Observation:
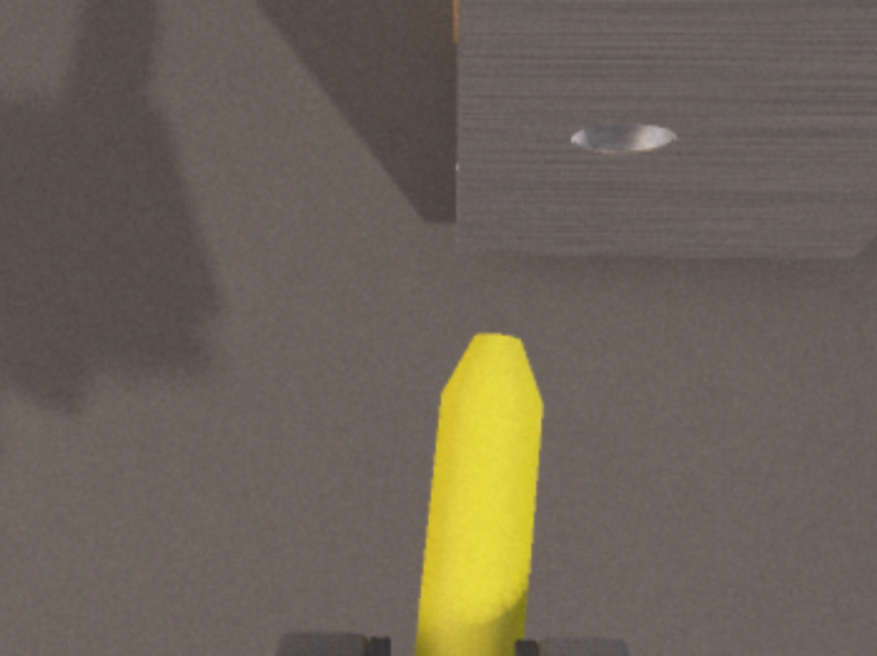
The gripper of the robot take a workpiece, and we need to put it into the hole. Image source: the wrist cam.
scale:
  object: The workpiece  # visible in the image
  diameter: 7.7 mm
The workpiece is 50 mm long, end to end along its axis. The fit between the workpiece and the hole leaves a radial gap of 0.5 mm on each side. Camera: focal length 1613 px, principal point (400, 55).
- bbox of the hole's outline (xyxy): [573, 124, 674, 153]
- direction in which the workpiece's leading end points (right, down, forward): [0.11, -0.92, 0.37]
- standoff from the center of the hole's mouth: 19.3 mm

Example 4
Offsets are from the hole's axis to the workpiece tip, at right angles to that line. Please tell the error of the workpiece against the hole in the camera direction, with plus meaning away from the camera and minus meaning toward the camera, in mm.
-11.2 mm

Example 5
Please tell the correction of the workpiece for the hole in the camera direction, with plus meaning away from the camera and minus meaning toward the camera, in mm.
+11.2 mm
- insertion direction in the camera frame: [0.02, -0.94, 0.34]
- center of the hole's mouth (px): (623, 139)
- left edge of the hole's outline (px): (573, 140)
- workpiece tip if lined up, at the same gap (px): (630, 363)
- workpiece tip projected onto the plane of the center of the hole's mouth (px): (497, 101)
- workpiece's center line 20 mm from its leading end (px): (472, 613)
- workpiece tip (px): (497, 339)
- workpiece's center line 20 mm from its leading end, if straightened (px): (498, 615)
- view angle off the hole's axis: 73°
